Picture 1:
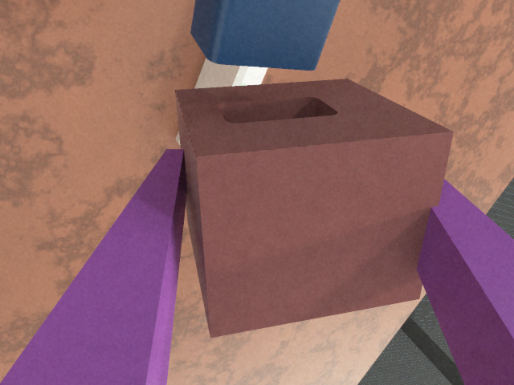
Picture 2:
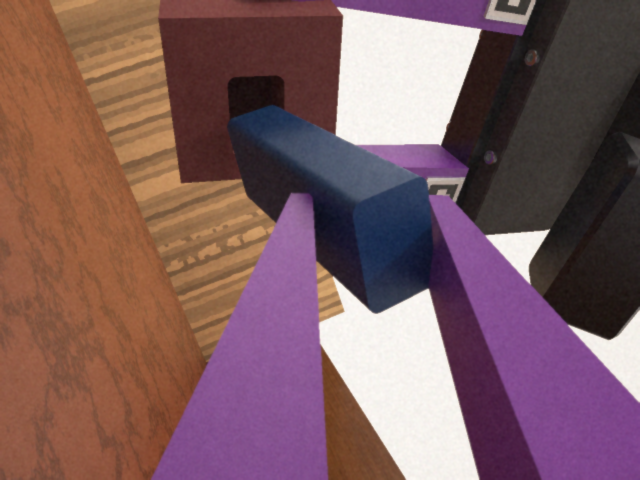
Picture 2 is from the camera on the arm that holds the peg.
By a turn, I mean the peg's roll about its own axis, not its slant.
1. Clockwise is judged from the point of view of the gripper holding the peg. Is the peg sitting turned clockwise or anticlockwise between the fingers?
Anticlockwise

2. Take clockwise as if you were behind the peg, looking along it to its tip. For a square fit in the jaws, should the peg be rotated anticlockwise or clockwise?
Clockwise

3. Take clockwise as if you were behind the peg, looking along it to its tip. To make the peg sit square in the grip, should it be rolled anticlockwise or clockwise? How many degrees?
14 deg clockwise
